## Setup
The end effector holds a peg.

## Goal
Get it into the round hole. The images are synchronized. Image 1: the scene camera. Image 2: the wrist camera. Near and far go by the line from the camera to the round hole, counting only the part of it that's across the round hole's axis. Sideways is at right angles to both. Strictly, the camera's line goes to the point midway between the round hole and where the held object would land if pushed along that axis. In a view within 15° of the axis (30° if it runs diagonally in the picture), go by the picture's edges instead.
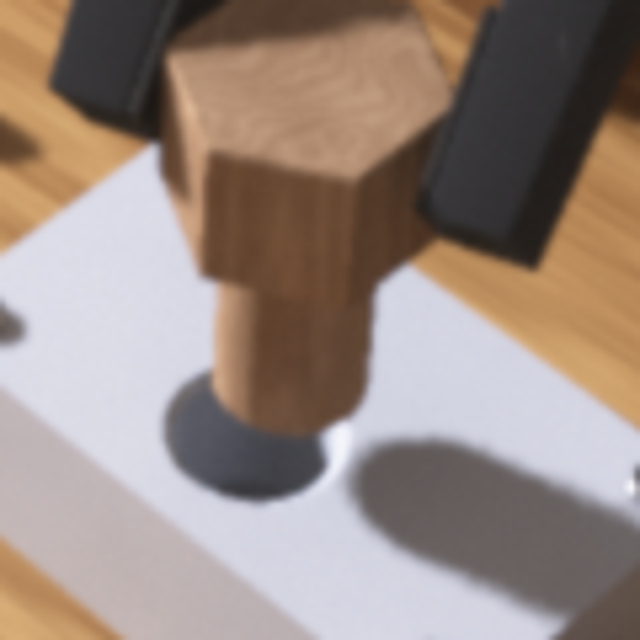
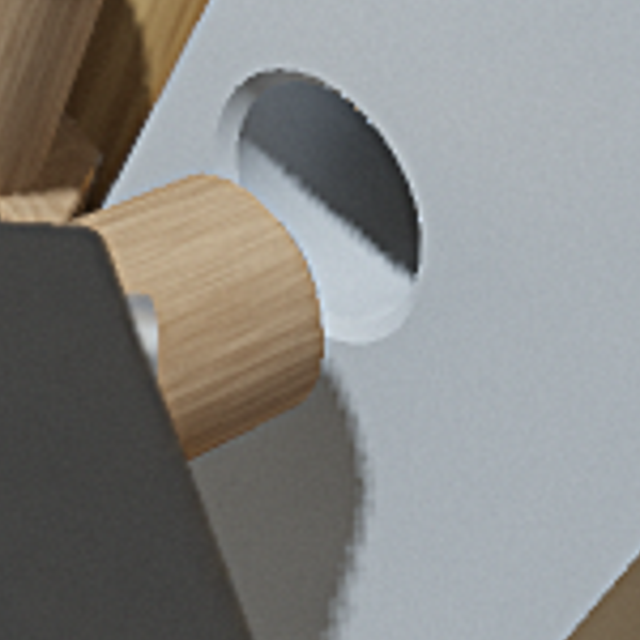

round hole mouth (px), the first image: (255, 432)
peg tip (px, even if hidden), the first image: (289, 385)
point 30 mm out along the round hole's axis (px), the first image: (265, 261)
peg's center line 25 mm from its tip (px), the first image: (299, 241)
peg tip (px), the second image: (249, 284)
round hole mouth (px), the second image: (313, 204)
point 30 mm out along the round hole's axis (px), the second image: (23, 327)
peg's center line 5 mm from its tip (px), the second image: (203, 305)
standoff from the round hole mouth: 8.4 mm
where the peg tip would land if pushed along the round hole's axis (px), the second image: (324, 250)
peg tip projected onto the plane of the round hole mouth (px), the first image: (286, 431)
